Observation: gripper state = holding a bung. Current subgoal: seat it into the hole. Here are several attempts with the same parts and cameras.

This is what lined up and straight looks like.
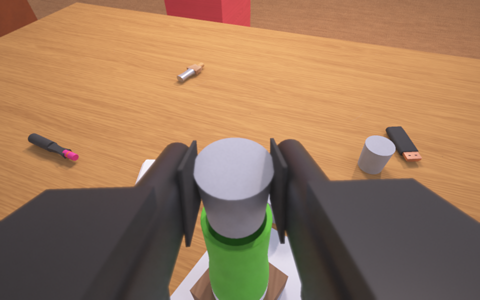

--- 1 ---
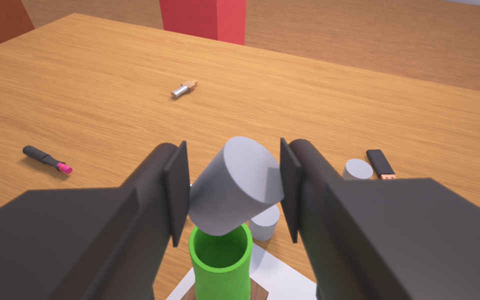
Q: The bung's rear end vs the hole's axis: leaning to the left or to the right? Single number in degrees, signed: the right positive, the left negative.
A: 34

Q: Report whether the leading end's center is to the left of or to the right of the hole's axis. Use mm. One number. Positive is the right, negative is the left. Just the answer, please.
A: -2.7

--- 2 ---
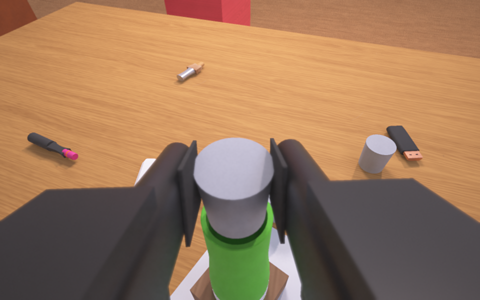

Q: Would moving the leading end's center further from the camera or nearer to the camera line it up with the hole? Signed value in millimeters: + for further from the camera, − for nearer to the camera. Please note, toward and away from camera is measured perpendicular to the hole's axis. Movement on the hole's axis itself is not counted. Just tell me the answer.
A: 0.0

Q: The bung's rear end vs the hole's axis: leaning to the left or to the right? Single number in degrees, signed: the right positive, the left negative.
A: -1

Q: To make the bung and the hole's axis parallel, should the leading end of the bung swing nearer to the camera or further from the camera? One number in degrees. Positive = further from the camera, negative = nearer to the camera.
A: 0

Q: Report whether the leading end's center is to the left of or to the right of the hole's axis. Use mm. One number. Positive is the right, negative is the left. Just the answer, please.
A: 0.0

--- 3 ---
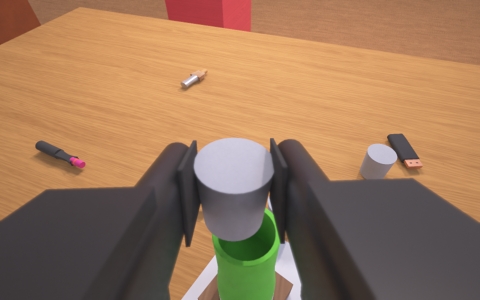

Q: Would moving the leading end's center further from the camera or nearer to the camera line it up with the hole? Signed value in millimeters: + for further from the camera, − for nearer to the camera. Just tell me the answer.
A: -0.5

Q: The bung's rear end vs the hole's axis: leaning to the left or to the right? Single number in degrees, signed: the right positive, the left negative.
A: 3

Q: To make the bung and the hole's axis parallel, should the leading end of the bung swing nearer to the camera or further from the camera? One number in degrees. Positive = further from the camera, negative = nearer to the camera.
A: 6

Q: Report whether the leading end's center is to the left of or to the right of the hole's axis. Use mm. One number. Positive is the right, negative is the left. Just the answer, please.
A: -4.9
